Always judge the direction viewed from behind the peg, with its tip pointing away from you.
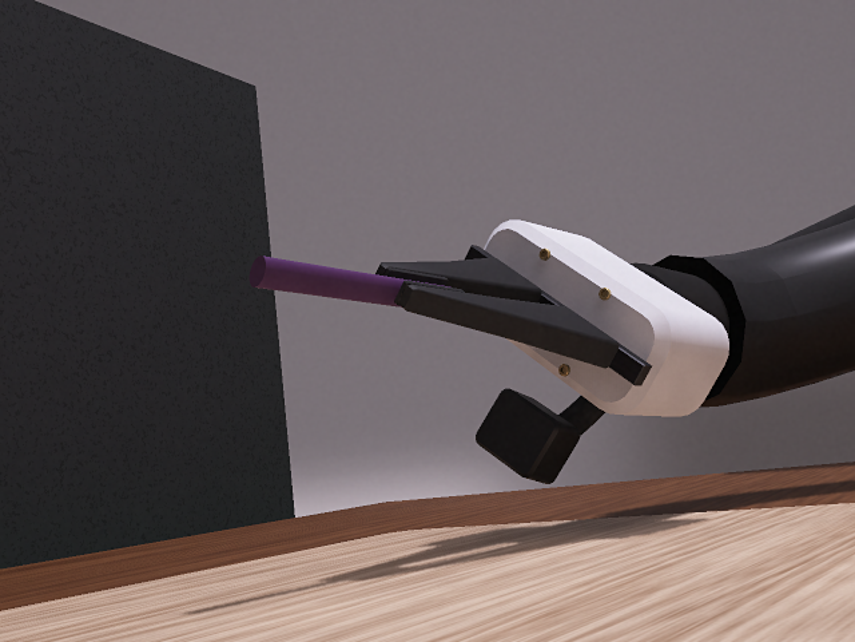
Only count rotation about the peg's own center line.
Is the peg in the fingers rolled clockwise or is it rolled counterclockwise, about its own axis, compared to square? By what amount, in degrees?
clockwise, 6°
